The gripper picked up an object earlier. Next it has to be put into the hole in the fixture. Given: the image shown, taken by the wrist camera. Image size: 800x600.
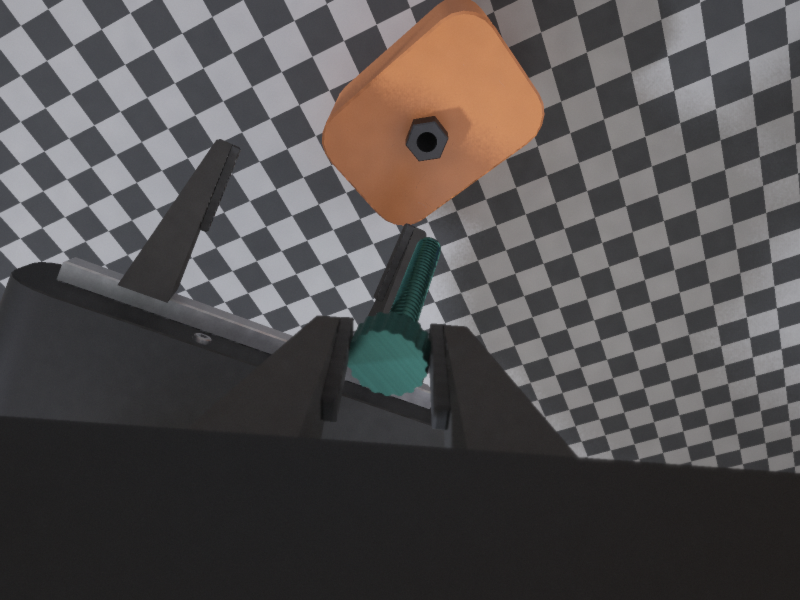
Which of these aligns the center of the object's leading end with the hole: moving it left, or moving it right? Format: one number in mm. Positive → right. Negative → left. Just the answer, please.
0
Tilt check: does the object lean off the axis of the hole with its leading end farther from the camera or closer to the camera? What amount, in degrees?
farther, 1°
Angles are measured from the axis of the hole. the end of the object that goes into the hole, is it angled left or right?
right
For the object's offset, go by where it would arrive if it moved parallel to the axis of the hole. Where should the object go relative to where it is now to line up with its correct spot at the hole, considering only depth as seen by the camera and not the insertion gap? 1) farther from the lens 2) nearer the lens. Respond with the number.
2
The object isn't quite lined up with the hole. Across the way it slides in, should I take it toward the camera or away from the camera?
toward
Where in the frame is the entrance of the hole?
[426, 142]
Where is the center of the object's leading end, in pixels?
[429, 247]
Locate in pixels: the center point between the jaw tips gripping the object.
[391, 329]
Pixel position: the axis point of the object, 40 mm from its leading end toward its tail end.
[391, 350]
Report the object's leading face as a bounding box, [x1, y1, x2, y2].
[417, 236, 441, 258]
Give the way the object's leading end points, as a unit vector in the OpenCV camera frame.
[0.21, -0.53, 0.82]
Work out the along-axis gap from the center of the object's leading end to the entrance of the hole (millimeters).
59 mm
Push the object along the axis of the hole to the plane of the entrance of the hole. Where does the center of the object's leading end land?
[426, 160]
